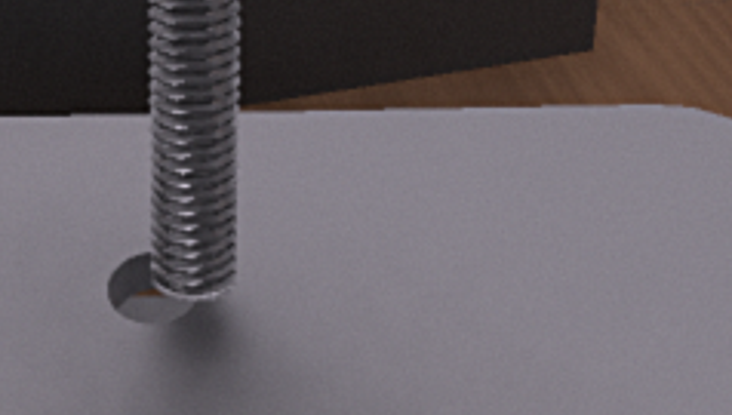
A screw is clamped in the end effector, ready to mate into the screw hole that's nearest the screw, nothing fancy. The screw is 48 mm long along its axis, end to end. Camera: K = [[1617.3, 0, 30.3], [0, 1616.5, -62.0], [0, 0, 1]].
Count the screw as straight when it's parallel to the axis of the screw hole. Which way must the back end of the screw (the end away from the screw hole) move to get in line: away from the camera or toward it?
Toward it

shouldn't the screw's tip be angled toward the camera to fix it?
no

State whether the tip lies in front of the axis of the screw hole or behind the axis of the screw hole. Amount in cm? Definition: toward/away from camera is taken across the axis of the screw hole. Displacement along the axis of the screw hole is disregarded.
0.28 cm in front
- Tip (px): [193, 281]
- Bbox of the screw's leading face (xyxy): [151, 259, 234, 303]
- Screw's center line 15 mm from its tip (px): [194, 132]
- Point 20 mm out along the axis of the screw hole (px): [135, 134]
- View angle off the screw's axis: 59.6°
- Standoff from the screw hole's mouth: 0.36 cm
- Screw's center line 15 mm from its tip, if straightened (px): [182, 164]
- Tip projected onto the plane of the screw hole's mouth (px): [195, 307]
